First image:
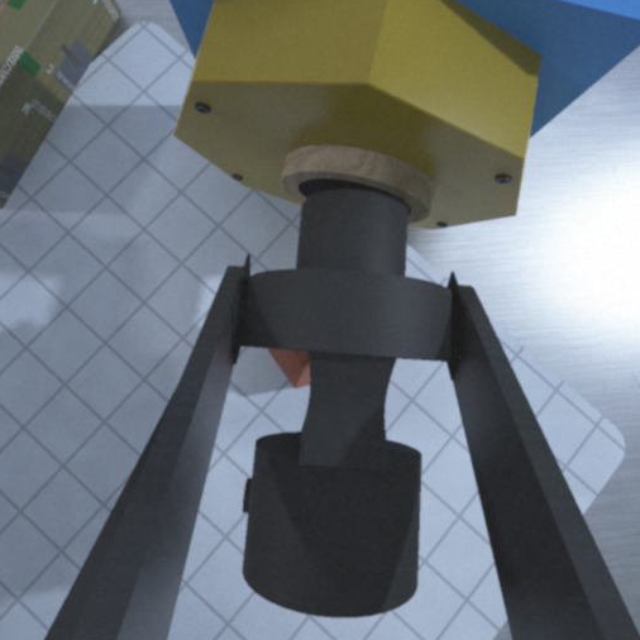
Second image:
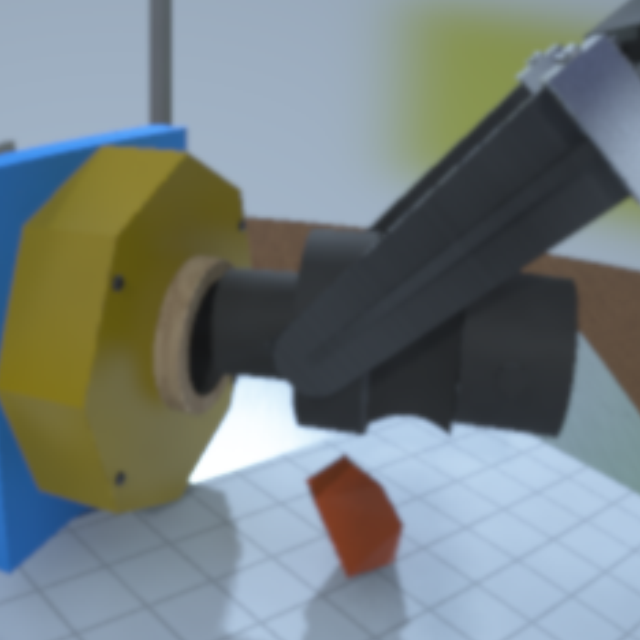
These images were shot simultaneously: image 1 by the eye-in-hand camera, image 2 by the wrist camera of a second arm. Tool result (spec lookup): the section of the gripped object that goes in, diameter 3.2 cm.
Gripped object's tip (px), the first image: (354, 207)
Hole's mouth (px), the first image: (354, 201)
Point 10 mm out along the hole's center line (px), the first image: (347, 231)
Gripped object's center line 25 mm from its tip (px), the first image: (349, 289)
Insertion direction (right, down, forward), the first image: [0.22, -0.96, 0.15]
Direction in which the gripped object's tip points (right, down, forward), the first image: [0.07, -0.98, 0.21]
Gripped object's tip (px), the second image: (226, 321)
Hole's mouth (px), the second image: (214, 337)
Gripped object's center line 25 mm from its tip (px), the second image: (310, 328)
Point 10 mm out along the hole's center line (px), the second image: (245, 343)
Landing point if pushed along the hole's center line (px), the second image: (215, 319)
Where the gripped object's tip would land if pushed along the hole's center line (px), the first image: (357, 196)
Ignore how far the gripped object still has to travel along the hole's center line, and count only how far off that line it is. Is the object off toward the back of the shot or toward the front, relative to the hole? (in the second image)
Toward the front
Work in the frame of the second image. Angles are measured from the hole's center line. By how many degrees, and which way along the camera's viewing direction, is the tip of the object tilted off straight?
6° toward the camera
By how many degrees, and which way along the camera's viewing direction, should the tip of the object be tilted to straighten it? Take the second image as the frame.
6° away from the camera
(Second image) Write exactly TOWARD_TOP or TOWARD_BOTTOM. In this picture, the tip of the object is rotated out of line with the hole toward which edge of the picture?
TOWARD_BOTTOM
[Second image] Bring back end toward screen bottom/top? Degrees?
Toward screen bottom, 6°
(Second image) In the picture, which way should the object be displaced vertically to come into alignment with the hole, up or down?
Down
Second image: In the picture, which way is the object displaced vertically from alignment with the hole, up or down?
Up
